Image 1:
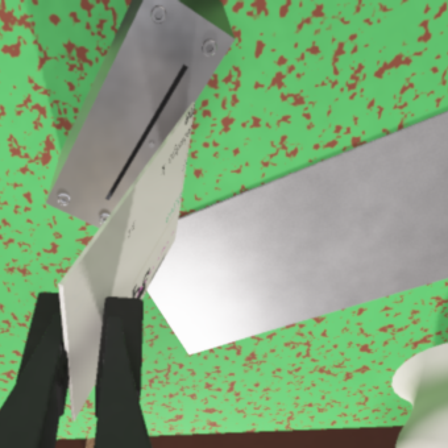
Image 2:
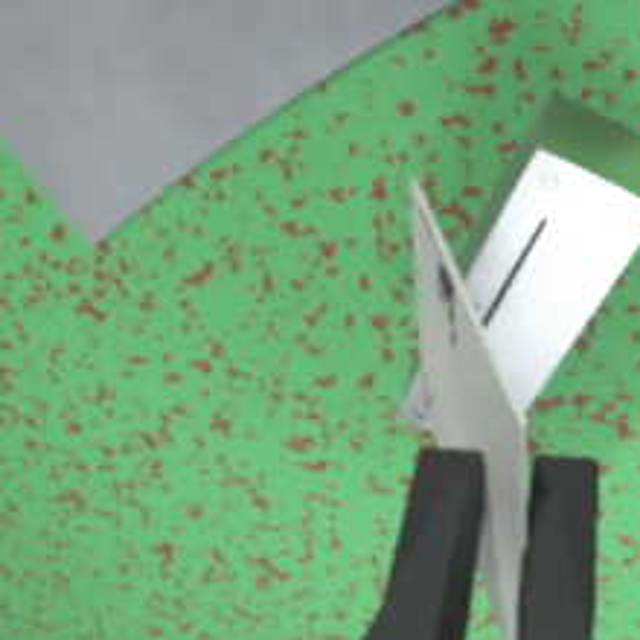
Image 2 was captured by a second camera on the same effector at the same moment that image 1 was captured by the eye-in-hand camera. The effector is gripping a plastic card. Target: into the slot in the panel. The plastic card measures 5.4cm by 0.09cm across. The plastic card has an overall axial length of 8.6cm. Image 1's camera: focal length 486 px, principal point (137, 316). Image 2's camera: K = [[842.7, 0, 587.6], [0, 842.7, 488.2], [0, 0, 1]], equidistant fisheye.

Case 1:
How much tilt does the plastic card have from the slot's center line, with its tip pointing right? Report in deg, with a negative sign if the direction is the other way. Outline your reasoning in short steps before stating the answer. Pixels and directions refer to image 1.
Tip at (183, 178)
50 mm back along its center line: (126, 269)
If it were straight, that would be at (189, 272)
The difference has a component of 62.4 px left
At about 3.59 px/mm, that's 62.4 / 3.59 = 17.4 mm
Its tail end leans asin(17.4 / 50) = 20° that way, so its tip points right
Final answer: +20
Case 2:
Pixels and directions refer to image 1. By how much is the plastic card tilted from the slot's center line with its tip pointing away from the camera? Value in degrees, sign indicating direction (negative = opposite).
-2
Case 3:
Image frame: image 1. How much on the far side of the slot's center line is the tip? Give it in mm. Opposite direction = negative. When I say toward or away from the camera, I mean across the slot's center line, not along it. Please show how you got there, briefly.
Image 1: tip at (183, 178), slot at (142, 139)
Image 2: tip at (418, 295), slot at (491, 312)
Let g be the gap along the axis, d the offset away from image 1's camera, and s the offset to the right in image 1
s ≈ 13.9 mm
In image 1 it looks 12.0 mm out along the axis: 0.43 g + 0.9 d - 0.08 s = 12.0
In image 2 it looks -0.5 mm out along the axis: 0.55 g - 0.8 d + 0.24 s = -0.5
Solving: g = 8.4 mm, d = 10.6 mm
Final answer: +10.6
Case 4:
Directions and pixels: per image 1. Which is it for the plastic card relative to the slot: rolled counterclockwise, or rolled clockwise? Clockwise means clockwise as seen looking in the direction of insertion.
counterclockwise
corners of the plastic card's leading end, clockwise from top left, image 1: (192, 106), (194, 107), (175, 236), (173, 235)
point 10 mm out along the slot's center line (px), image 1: (141, 153)
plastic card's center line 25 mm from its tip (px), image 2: (438, 353)
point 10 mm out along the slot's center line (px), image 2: (486, 336)
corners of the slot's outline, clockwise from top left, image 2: (541, 218), (548, 222), (449, 393), (443, 390)
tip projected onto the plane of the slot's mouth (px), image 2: (425, 275)
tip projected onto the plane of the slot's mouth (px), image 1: (182, 166)
